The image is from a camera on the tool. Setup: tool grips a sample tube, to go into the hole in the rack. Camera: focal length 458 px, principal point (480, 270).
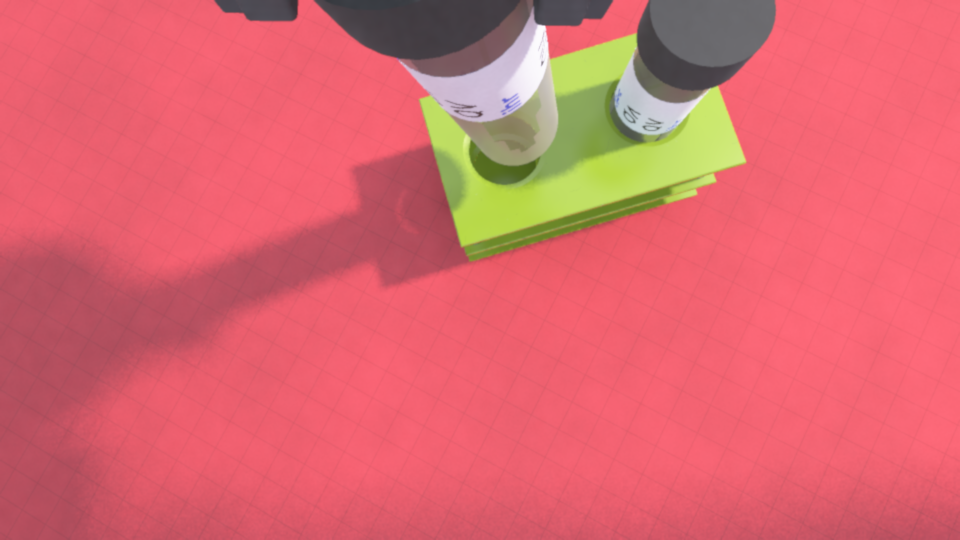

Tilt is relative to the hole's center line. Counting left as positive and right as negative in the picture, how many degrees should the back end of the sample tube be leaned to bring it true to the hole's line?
-9°
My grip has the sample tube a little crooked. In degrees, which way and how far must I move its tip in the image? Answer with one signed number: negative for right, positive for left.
9°
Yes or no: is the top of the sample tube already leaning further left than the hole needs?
yes
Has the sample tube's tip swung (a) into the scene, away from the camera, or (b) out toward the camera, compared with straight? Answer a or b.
a
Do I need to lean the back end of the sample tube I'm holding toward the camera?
No.
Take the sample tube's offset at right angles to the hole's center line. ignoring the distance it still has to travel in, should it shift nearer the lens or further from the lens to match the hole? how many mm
further from the lens, 3.4 mm
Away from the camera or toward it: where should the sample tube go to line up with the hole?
Away from it
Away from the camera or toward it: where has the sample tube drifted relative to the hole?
Toward it
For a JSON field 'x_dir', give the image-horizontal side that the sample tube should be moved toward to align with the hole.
left
